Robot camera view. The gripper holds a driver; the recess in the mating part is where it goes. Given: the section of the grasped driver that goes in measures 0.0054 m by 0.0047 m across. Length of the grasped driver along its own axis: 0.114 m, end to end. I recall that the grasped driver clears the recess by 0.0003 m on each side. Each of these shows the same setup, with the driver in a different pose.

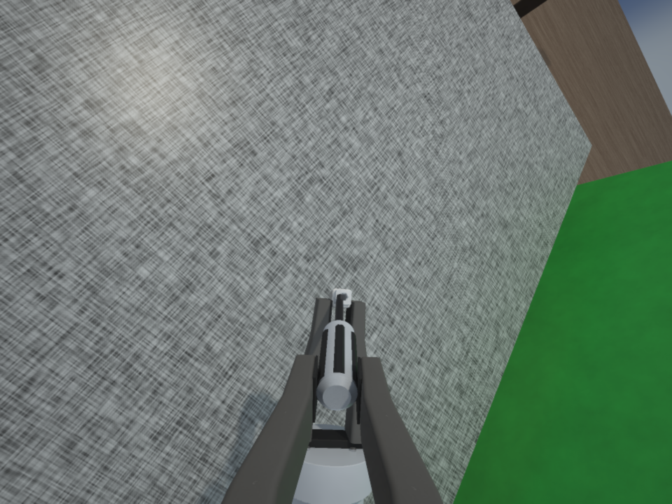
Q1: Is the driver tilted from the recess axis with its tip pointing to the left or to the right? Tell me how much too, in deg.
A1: Right, 9°

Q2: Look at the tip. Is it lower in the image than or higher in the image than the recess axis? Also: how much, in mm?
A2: Lower, 0.2 mm
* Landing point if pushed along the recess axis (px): (339, 297)

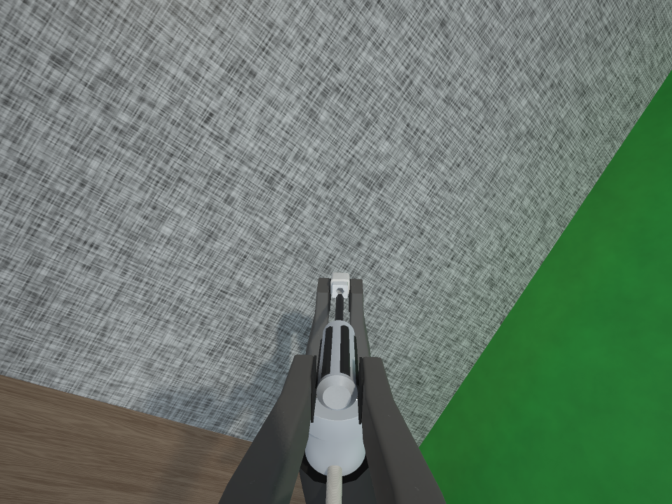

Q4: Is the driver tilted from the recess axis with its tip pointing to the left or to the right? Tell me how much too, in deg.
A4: 0°

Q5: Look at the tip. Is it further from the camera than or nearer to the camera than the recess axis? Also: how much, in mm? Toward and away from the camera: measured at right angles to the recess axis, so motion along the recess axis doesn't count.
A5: 0.0 mm
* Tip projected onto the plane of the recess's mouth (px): (340, 291)

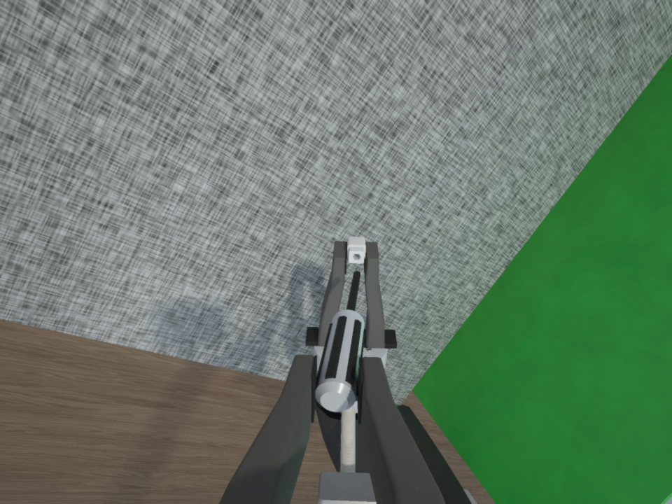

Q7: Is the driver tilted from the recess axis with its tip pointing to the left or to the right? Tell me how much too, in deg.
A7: Right, 7°

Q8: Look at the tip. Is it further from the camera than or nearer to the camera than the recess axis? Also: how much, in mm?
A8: Nearer, 1.6 mm
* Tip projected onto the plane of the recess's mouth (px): (356, 255)
